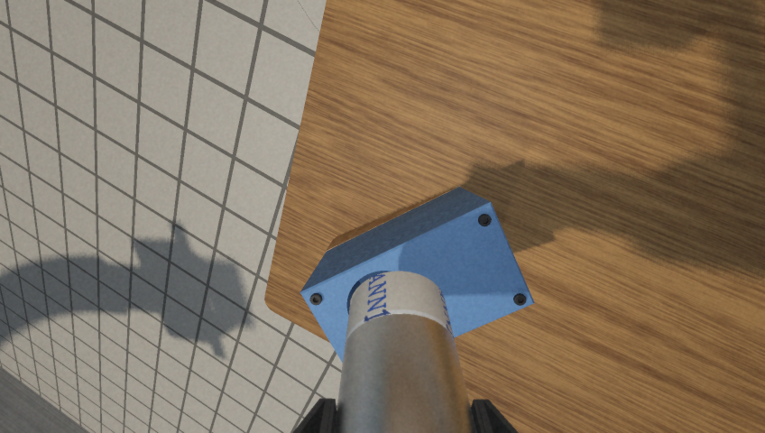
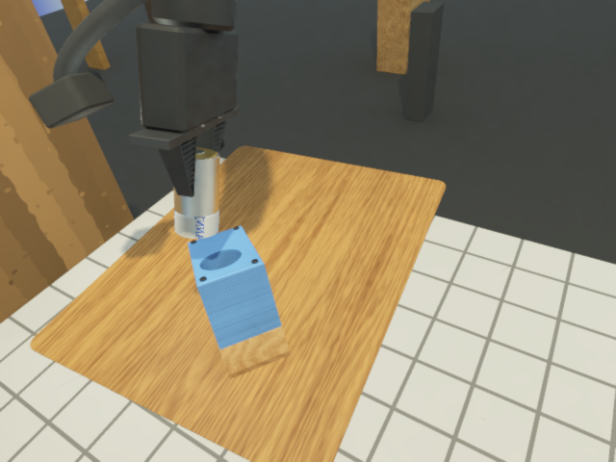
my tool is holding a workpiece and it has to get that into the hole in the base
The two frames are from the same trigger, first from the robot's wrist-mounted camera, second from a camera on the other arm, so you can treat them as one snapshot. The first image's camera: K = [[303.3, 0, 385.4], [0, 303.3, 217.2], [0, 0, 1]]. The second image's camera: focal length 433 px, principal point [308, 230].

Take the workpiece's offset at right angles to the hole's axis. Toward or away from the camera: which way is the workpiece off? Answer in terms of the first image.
Toward the camera
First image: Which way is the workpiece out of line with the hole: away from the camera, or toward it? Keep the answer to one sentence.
It is out of line toward the camera.
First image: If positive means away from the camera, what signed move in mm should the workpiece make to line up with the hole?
+14 mm
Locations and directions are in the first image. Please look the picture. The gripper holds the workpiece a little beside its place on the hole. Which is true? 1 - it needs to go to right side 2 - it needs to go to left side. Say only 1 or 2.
2
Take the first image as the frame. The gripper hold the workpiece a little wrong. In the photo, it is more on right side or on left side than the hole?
Right side
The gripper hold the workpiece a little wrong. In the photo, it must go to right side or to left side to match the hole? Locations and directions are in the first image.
Left side
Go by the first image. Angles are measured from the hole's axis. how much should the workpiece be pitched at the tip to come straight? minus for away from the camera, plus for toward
-18°
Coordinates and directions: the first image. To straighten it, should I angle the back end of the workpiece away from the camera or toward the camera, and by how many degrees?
Toward the camera, 18 degrees
